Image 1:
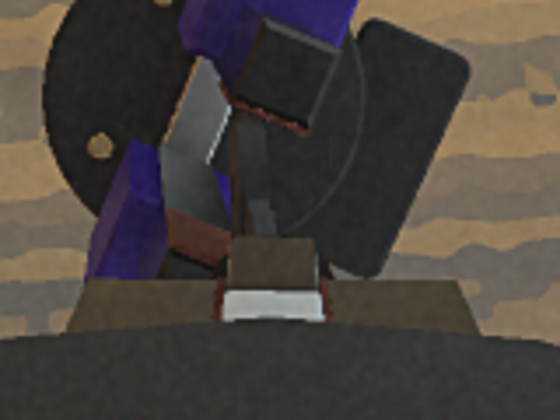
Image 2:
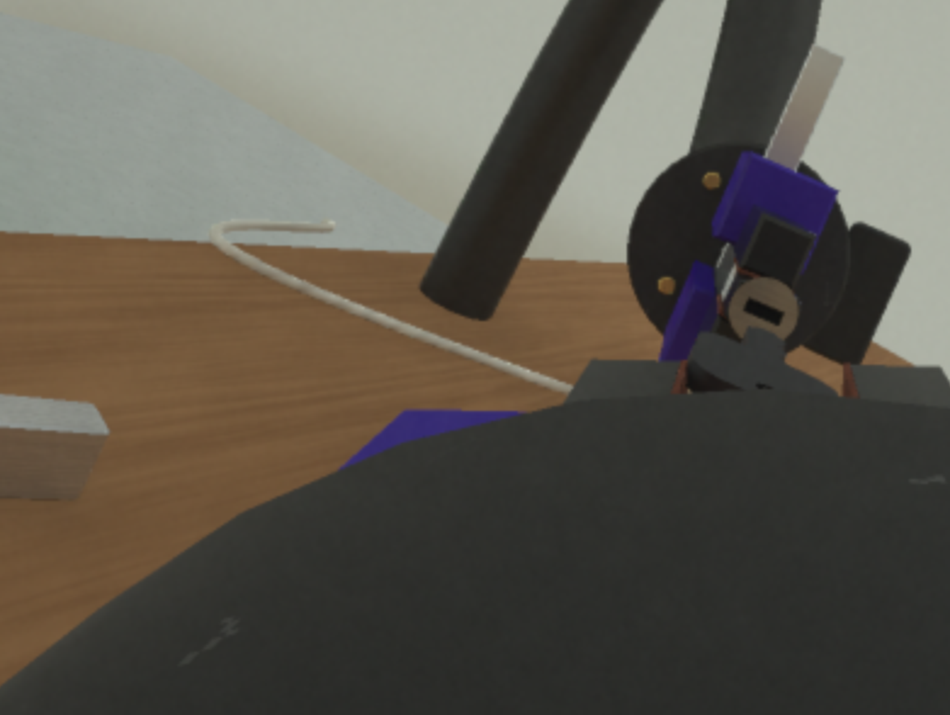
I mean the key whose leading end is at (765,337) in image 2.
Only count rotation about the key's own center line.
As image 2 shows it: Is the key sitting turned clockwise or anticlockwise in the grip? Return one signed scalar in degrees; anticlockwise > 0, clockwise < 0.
-23
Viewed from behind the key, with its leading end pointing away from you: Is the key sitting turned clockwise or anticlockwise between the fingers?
clockwise
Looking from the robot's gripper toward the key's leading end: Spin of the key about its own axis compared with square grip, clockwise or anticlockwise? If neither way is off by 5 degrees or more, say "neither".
clockwise
